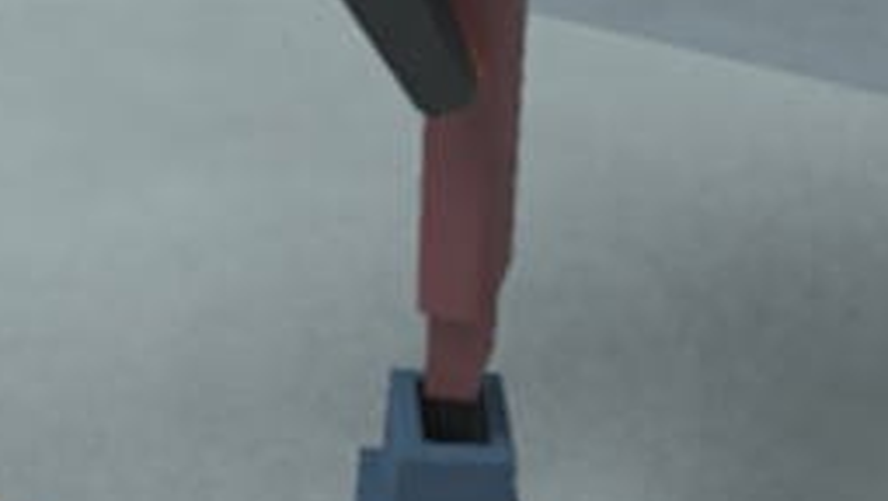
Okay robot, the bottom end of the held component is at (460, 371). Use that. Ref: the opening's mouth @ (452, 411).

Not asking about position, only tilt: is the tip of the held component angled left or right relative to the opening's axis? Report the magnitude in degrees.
3.0° right

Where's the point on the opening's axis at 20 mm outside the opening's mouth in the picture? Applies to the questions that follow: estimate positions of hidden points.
(473, 211)

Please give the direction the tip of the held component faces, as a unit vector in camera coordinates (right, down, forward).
[-0.01, 0.85, 0.52]

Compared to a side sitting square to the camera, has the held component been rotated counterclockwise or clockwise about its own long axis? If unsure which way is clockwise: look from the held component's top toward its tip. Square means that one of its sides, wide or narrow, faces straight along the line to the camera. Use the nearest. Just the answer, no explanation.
Clockwise

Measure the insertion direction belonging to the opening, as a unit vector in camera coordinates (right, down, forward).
[-0.06, 0.86, 0.51]

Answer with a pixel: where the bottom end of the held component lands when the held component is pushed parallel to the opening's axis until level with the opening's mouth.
(456, 414)

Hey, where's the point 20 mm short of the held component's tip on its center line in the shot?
(470, 169)

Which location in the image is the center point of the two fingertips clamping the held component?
(480, 51)

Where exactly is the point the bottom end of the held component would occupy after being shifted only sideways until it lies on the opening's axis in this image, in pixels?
(456, 369)

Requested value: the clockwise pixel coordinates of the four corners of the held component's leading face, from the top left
(448, 343), (494, 349), (473, 401), (426, 395)

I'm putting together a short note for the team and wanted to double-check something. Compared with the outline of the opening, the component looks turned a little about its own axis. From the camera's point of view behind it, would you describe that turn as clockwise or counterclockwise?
Clockwise

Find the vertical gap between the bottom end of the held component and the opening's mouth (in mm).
4
